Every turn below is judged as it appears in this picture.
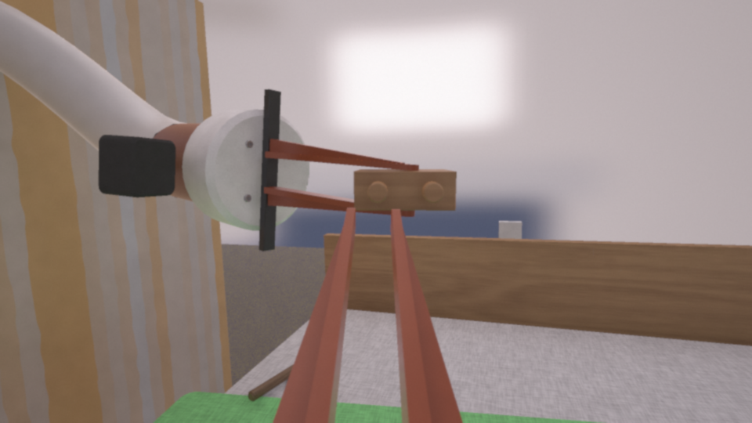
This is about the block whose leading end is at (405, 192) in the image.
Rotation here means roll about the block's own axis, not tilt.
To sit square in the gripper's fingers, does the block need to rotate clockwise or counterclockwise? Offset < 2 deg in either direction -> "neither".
clockwise
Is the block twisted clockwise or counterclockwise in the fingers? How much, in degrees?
counterclockwise, 4 deg
